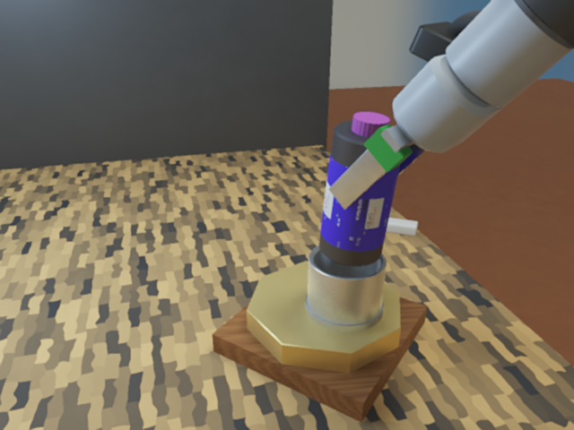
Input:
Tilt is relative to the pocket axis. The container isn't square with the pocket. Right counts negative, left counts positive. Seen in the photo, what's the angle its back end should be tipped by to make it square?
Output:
4.4°
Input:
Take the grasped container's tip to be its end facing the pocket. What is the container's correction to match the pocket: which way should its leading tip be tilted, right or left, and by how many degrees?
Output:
Right, 4.4 degrees
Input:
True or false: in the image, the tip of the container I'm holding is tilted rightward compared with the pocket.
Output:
False
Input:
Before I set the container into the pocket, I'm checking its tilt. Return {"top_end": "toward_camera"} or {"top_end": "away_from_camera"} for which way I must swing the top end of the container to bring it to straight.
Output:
{"top_end": "away_from_camera"}
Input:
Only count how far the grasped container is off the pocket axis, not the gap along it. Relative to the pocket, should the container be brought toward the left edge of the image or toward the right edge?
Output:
It should be brought toward the left edge.
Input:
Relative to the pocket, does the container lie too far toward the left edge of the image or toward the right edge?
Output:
It lies too far toward the right edge.
